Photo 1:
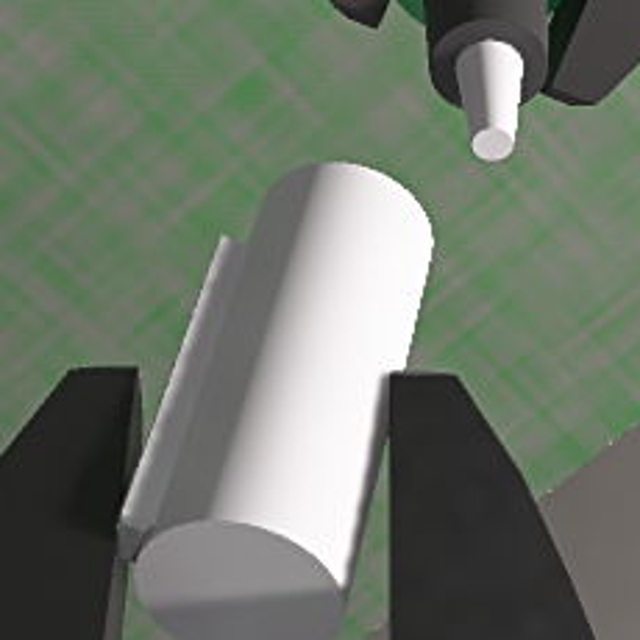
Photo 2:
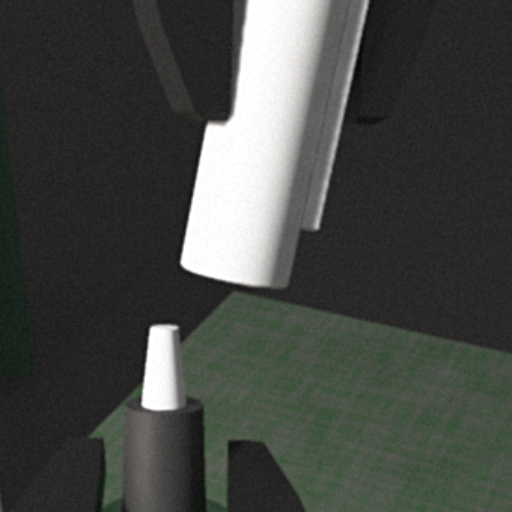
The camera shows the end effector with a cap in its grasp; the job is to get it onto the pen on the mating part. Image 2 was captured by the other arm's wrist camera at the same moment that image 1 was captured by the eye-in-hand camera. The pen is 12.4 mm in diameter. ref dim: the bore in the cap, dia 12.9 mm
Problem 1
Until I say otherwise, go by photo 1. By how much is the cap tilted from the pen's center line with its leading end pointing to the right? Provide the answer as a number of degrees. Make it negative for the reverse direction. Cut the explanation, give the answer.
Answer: 9
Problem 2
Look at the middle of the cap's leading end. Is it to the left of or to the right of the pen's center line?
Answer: Left
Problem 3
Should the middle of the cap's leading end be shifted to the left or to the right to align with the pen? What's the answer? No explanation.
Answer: Right
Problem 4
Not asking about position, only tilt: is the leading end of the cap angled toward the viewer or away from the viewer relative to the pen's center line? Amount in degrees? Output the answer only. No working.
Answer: 4° away
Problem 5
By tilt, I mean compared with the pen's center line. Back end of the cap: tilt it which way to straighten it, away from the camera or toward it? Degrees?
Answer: Away from the camera, 4°
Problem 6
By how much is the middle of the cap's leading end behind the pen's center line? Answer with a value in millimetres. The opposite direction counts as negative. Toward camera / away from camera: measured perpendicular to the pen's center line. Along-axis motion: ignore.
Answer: 5
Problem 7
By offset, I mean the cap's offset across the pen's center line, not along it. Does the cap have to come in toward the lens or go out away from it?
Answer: in
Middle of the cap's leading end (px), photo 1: [344, 232]
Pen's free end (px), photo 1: [493, 144]
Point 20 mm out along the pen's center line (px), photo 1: [501, 301]
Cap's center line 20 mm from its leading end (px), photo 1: [300, 383]
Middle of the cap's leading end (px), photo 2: [234, 275]
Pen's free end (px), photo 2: [164, 327]
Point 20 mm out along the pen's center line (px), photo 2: [165, 179]
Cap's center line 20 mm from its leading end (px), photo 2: [262, 136]
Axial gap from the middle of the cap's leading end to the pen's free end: 6 mm
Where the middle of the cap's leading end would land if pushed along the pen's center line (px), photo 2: [233, 316]
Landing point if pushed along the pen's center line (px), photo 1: [345, 187]
